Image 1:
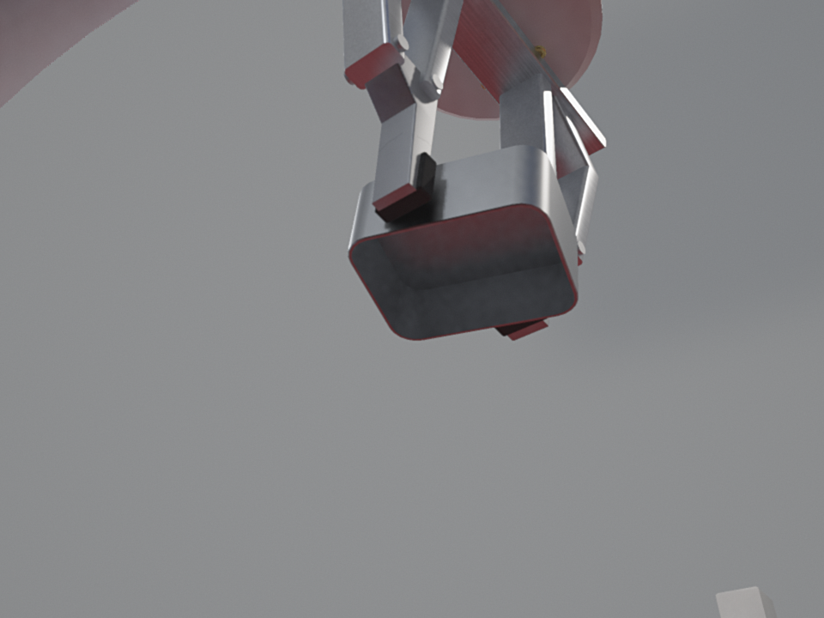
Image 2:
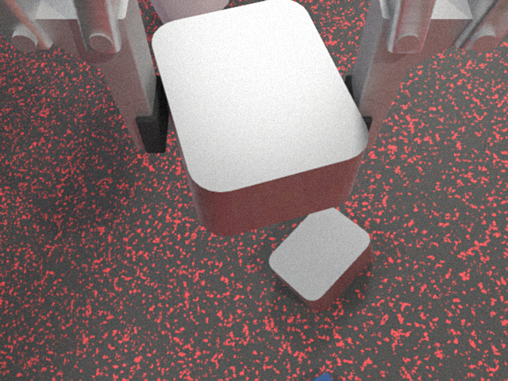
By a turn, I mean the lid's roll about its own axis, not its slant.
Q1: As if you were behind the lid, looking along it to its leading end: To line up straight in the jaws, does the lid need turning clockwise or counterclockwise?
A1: clockwise
